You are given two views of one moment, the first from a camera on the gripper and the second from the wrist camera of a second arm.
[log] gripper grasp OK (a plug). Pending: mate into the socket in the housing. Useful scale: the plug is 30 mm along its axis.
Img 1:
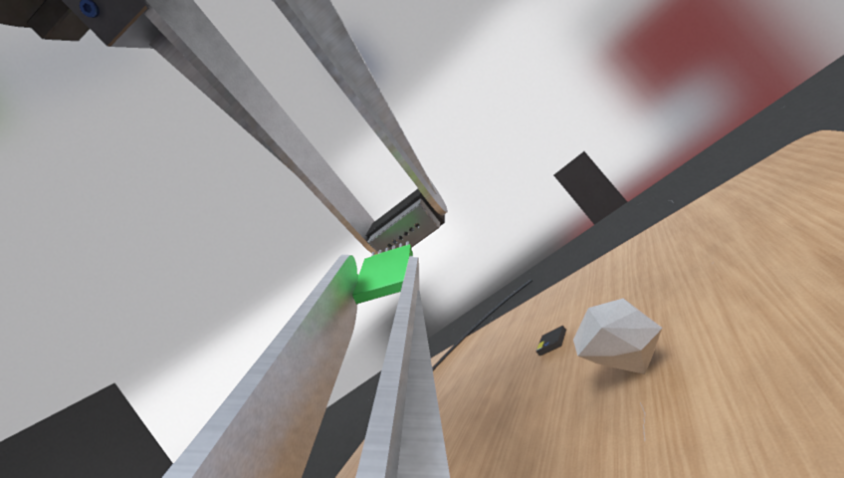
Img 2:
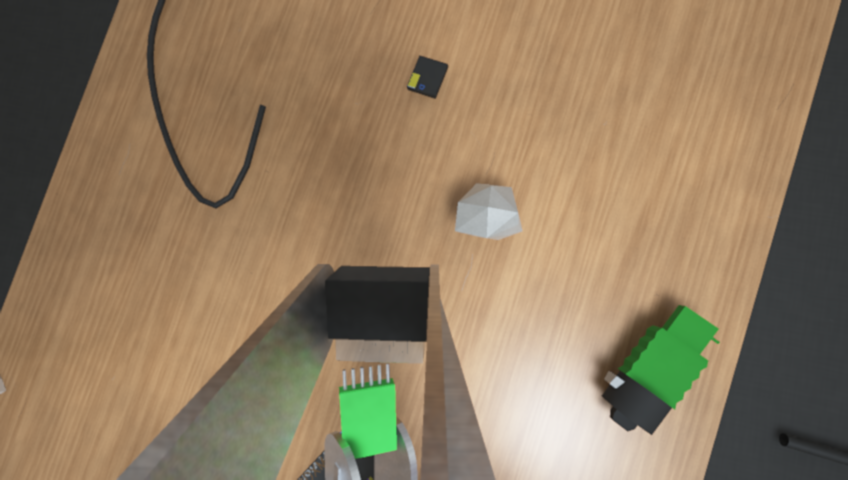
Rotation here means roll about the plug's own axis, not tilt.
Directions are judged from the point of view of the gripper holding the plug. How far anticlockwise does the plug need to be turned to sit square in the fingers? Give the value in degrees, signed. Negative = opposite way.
-19

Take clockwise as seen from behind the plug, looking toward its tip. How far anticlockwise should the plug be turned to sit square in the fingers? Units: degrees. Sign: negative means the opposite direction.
-19

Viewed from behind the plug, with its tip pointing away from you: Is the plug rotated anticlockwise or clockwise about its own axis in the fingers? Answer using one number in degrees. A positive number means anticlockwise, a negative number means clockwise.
+19
